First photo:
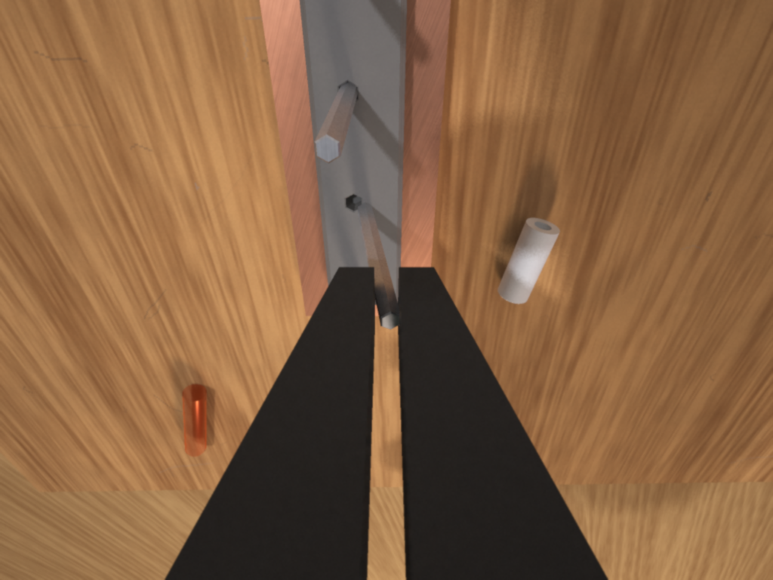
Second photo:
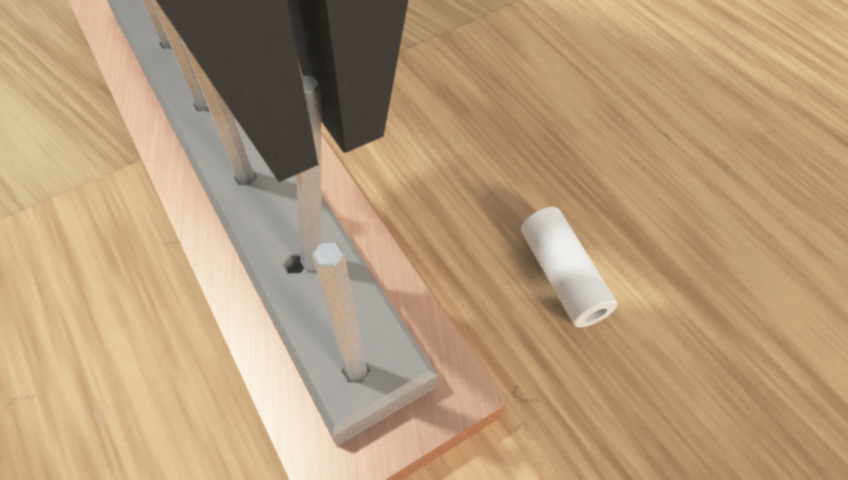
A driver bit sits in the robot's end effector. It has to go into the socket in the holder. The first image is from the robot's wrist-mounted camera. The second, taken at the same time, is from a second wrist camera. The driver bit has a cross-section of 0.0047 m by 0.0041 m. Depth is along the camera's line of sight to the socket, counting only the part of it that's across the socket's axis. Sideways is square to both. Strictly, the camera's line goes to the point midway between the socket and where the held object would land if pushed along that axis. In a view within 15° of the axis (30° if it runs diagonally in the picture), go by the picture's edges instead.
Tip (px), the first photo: [364, 209]
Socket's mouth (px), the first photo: [353, 203]
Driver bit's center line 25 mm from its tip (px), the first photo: [374, 253]
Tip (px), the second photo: [311, 263]
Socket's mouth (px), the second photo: [295, 264]
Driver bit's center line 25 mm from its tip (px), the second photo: [309, 190]
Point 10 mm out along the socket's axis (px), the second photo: [287, 240]
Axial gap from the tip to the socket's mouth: 0.4 mm
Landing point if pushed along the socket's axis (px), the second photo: [311, 263]
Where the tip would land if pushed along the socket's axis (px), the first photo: [364, 209]

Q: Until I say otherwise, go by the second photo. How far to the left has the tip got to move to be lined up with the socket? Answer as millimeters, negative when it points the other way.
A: +3.5

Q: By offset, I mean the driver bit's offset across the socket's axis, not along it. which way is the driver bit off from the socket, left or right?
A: right

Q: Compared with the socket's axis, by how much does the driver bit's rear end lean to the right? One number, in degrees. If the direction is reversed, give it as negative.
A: +8

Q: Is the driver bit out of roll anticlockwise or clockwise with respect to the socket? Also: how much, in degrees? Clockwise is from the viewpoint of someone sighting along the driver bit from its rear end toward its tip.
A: 0°

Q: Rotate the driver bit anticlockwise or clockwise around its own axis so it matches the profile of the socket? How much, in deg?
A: 0°

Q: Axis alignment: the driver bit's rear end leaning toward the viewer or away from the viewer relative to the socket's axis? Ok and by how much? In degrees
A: Away, 1°

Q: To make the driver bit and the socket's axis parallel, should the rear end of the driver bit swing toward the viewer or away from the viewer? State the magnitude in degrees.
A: Toward, 1°

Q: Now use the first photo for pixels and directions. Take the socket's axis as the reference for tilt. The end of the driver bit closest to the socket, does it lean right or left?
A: It leans left.

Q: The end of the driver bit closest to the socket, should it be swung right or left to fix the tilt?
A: It should be swung right.
